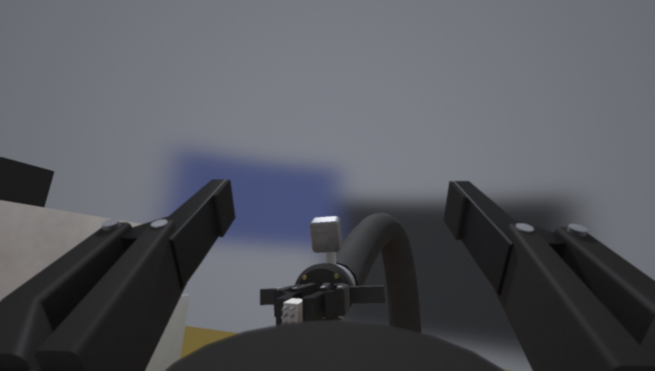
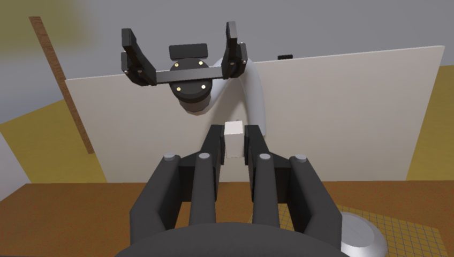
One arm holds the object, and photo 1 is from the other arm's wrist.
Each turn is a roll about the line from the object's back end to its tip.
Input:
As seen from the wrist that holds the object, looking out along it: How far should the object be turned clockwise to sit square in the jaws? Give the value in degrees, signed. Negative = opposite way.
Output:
5

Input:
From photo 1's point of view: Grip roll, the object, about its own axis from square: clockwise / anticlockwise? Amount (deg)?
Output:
5 degrees clockwise

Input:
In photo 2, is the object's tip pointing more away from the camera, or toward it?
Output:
away
